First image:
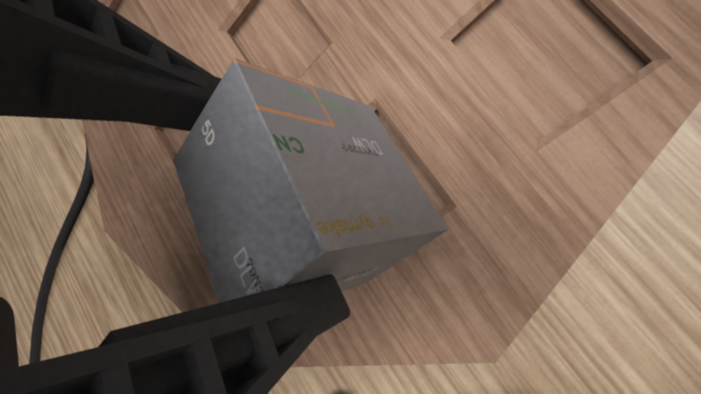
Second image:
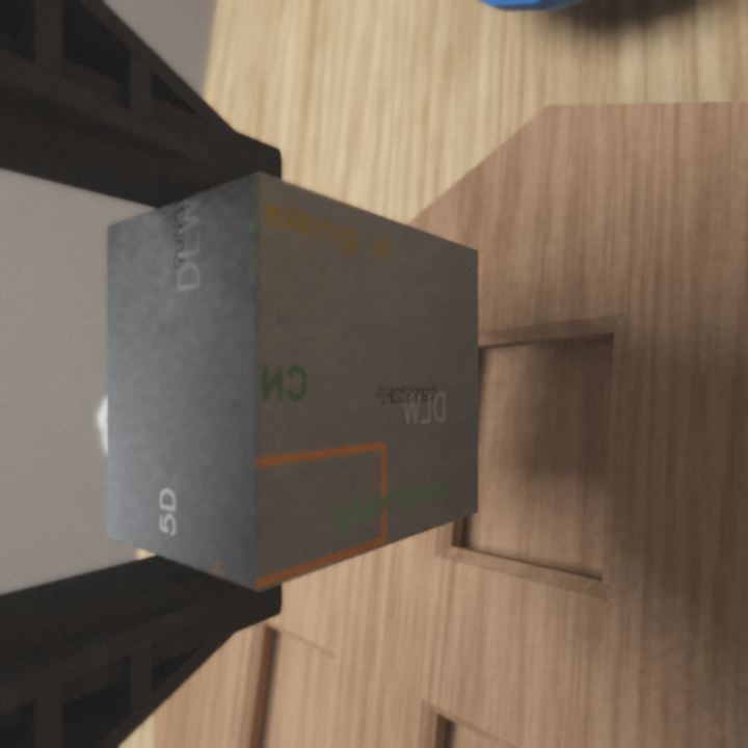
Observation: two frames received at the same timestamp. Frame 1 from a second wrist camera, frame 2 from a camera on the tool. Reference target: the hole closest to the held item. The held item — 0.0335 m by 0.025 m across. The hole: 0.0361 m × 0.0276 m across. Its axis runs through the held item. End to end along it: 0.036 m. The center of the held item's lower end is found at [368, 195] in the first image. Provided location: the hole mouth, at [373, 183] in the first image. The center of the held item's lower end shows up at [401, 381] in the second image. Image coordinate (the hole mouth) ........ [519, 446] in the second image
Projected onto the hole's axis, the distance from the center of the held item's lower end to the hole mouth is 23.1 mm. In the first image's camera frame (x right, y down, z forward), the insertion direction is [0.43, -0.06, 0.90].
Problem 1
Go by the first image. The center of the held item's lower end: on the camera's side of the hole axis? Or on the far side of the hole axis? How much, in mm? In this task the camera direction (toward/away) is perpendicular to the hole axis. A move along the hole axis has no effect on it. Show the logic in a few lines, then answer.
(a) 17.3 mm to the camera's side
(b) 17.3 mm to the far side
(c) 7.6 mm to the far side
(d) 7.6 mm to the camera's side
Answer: The first image: leading end at [368, 195], hole at [373, 183]
The second image: leading end at [401, 381], hole at [519, 446]
Let g be the gap along the axis, d the offset away from the first image's camera, and s the offset downward in the first image
s ≈ 3.2 mm
In the first image it looks 1.4 mm out along the axis: 0.37 g + 0.93 d - 0.04 s = 1.4
In the second image it looks 17.4 mm out along the axis: 0.56 g - 0.74 d - 0.37 s = 17.4
Solving: g = 23.2 mm, d = -7.6 mm
Answer: d
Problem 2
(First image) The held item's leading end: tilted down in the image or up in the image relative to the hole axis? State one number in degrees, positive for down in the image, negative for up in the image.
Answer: +4
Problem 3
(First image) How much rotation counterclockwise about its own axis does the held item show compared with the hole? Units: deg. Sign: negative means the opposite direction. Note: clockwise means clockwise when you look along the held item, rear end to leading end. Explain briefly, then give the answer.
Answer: Across its leading end, its midline runs from [338, 141] to [403, 258]
Matched to the hole, that would run from [337, 142] to [405, 258]
So it's rolled about 1° clockwise
Answer: -1
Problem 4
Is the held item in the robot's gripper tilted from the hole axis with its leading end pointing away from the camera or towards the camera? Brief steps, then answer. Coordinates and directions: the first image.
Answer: If it were straight, the held item would be seen about 23° from end-on
It's seen about 36° from end-on
Its rear end leans 36 - 23 = 13° away from the camera, so its leading end points towards the camera
Answer: Towards
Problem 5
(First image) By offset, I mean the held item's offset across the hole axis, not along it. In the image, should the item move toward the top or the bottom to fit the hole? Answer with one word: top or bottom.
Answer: top
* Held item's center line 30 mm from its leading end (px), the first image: [263, 195]
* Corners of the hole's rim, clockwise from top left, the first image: [312, 164], [374, 107], [447, 205], [373, 256]
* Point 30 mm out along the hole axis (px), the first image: [324, 185]
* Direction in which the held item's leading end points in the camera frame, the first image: [0.63, 0.00, 0.78]
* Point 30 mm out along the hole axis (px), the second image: [384, 423]
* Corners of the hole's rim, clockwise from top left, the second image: [461, 344], [607, 328], [595, 582], [443, 546]
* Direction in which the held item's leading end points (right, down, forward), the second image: [0.63, 0.00, 0.78]
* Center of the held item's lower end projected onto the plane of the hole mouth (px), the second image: [497, 405]
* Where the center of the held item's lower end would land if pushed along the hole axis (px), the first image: [398, 191]
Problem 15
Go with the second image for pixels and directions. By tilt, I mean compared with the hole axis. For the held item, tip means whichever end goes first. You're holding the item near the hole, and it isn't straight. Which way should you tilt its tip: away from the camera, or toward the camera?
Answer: toward
